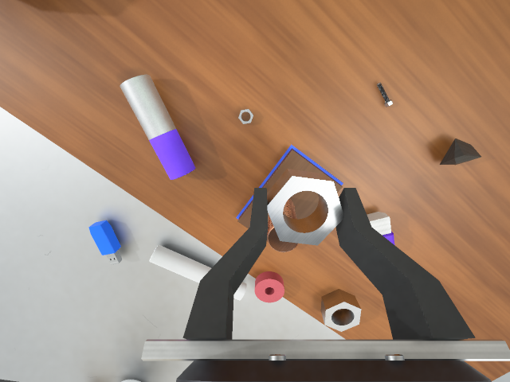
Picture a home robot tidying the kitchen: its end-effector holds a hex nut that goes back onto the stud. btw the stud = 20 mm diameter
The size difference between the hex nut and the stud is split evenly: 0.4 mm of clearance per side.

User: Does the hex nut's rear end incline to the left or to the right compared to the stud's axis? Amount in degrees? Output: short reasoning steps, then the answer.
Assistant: Leading end at [298, 200]
10 mm back along its center line: [302, 207]
If it were straight, that would be at [300, 207]
The difference has a component of 2.0 px to the right
At about 2.09 px/mm, that's 2.0 / 2.09 = 1.0 mm
Its rear end leans asin(1.0 / 10) = 6° that way, so its leading end points to the left
So: Right, 6°
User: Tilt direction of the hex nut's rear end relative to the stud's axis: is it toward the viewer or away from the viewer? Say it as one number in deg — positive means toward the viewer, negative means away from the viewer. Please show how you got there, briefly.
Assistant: Leading end at [298, 200]
10 mm back along its center line: [302, 207]
If it were straight, that would be at [300, 207]
The difference has a component of 0.0 px toward the viewer
At about 1.91 px/mm, that's 0.0 / 1.91 = 0.0 mm
Its rear end leans asin(0.0 / 10) = 0° that way
So: 0
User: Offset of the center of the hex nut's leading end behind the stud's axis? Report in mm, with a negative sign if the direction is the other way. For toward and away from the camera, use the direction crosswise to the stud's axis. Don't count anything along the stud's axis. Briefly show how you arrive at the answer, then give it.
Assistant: Leading end at [298, 200], stud at [283, 238]
Gap along the axis ≈ 8.2 mm
Pushed straight on, it lands at [297, 195]
Its miss has a component of 40.7 px toward the viewer
Scale that way ≈ 1.6 px/mm
Offset = 40.7 / 1.6 = 25.4 mm
So: -25.4
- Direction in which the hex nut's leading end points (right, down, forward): [-0.01, -0.31, 0.95]
